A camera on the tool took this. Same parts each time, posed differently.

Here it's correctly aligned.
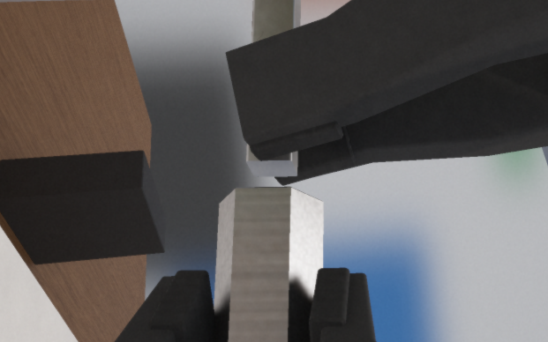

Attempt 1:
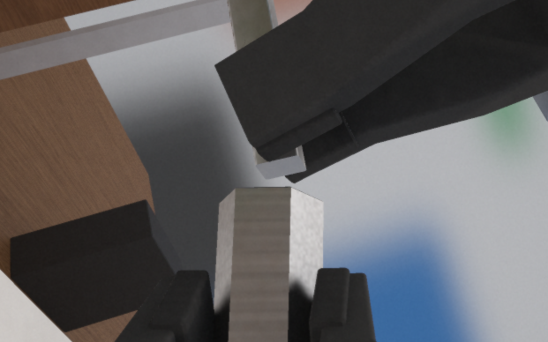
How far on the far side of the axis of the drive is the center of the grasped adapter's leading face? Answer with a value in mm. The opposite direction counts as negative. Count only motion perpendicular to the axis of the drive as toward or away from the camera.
-3.3
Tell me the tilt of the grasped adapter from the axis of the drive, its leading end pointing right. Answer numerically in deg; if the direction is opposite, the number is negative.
+11
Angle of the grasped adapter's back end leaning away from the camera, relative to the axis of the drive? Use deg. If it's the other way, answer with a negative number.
+2
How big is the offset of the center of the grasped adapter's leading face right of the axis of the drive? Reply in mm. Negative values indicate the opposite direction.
-3.4
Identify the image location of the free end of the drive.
(281, 167)

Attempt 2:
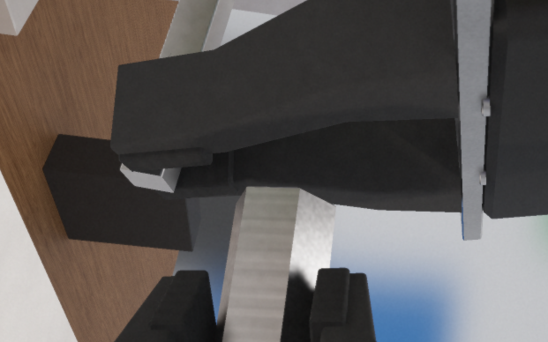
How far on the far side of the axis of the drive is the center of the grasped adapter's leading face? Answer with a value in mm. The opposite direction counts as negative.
-15.5
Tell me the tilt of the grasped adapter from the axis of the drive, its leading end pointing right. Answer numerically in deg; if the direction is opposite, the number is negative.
-6
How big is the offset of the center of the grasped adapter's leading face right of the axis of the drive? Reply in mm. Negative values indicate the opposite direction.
+29.0
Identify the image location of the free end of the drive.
(147, 181)

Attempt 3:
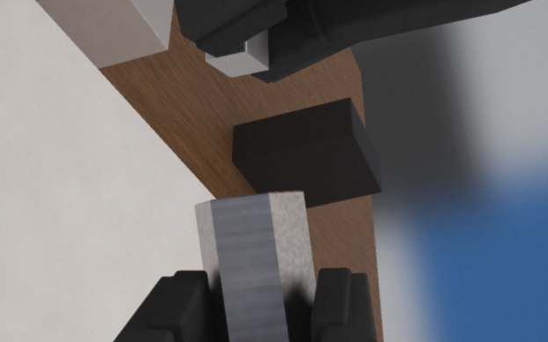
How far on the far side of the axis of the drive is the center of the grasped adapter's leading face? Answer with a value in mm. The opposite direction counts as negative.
+0.7
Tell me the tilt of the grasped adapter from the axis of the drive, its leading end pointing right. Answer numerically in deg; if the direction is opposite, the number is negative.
-7
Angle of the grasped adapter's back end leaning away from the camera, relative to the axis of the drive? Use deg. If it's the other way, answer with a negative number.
+10
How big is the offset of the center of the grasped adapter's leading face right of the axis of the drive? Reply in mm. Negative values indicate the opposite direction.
+1.8
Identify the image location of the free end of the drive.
(237, 65)
